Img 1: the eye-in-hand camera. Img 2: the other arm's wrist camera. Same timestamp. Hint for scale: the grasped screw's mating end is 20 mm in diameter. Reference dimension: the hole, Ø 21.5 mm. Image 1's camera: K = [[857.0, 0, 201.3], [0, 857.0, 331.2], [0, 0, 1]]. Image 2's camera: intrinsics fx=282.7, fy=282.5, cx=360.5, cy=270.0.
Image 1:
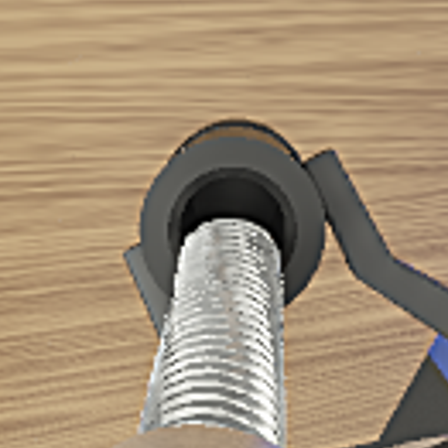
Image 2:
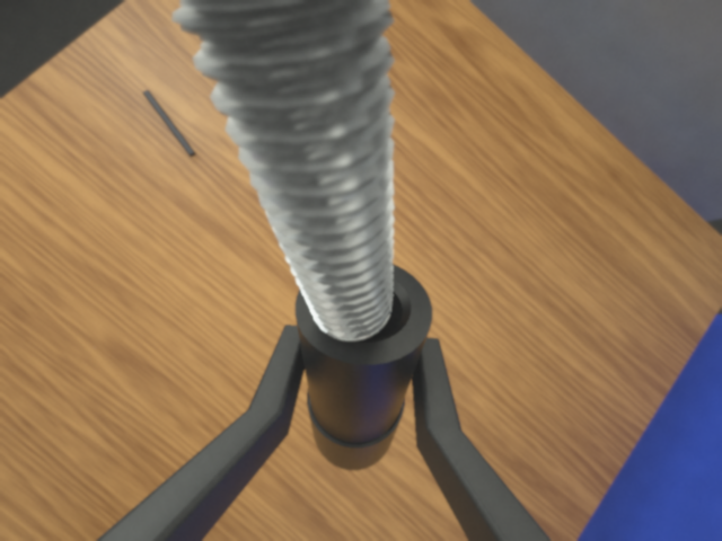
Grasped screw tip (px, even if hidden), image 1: (230, 263)
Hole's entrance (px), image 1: (232, 232)
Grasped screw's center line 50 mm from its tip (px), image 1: (215, 403)
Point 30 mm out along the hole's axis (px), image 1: (229, 260)
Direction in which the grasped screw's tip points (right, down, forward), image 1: [0.07, -0.47, 0.88]
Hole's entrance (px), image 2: (364, 301)
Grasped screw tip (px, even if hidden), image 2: (353, 305)
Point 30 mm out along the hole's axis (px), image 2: (372, 203)
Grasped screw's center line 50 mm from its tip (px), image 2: (302, 76)
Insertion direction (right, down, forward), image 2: [-0.05, 0.73, 0.68]
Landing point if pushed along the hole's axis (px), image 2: (352, 315)
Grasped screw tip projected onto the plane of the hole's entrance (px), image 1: (230, 260)
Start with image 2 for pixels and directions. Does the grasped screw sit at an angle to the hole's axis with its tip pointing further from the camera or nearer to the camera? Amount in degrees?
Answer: Further, 11°
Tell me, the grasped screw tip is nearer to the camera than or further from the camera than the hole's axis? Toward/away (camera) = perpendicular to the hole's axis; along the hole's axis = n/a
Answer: Nearer
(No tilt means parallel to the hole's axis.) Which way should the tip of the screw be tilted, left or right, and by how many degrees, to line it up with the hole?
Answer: Left, 7 degrees
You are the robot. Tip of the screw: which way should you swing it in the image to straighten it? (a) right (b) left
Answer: b
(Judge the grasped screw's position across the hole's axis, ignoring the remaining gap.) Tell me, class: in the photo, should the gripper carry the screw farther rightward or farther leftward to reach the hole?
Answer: It should carry it farther rightward.
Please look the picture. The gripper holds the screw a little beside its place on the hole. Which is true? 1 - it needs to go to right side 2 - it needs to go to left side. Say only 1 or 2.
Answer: 1
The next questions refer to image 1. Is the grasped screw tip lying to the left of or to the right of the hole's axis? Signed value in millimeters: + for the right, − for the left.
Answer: 0
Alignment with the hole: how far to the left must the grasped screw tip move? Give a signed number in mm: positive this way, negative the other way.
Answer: 0
